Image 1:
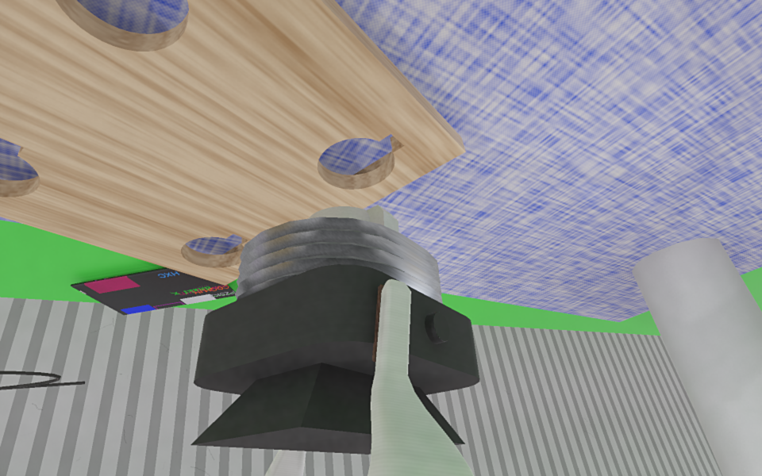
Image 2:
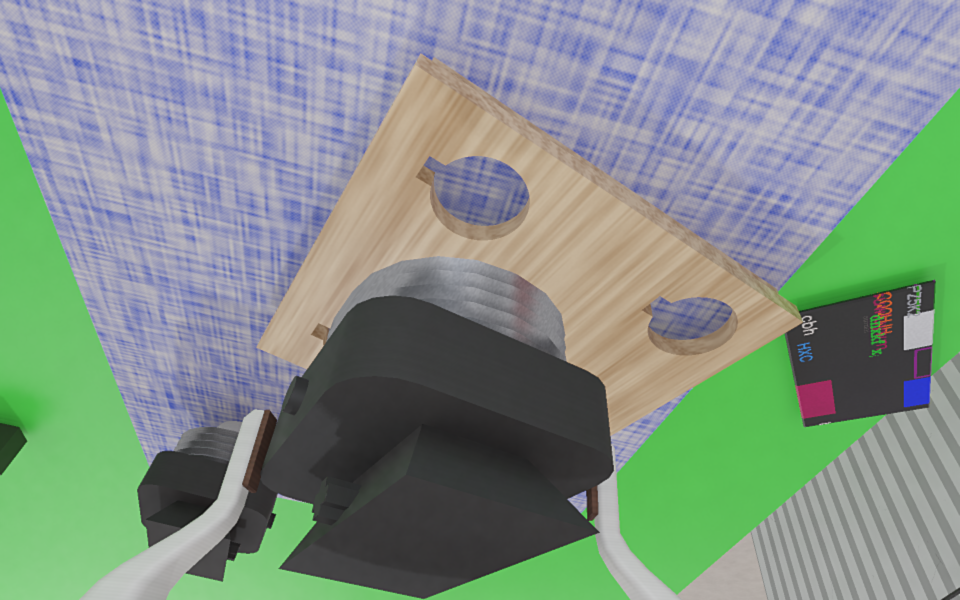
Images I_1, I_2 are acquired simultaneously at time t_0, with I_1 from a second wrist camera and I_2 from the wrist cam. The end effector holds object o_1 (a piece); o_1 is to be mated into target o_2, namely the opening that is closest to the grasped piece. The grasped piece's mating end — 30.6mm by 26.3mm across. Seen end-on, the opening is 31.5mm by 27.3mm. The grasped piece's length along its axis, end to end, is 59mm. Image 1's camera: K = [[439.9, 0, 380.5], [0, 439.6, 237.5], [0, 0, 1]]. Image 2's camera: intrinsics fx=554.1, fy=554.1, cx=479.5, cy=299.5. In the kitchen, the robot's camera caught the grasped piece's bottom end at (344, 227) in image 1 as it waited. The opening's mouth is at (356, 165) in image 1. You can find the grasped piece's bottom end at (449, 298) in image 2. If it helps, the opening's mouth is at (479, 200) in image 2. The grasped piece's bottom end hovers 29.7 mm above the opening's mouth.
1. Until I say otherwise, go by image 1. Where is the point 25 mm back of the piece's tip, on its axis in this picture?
(343, 306)

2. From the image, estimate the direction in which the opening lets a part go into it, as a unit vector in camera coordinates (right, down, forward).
[-0.13, -0.85, 0.51]

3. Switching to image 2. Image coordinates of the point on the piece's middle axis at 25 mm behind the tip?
(438, 385)

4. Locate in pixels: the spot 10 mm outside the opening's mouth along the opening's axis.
(475, 223)

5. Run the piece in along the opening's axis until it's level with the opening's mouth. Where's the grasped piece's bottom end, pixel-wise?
(463, 225)

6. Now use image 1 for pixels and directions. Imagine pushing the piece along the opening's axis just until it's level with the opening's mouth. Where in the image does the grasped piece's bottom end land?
(336, 153)

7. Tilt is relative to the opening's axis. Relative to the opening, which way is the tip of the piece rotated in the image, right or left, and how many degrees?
Right, 5.0 degrees

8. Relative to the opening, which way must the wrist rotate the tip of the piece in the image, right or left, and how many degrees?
Left, 5.0 degrees

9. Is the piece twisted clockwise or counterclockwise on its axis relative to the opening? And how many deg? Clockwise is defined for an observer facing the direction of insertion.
0.6° counterclockwise

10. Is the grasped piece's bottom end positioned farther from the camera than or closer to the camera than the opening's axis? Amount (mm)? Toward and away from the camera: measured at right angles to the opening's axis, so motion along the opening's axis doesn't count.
7.3 mm closer

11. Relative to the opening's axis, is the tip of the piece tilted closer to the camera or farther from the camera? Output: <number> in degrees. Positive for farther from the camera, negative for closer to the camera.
-0.5
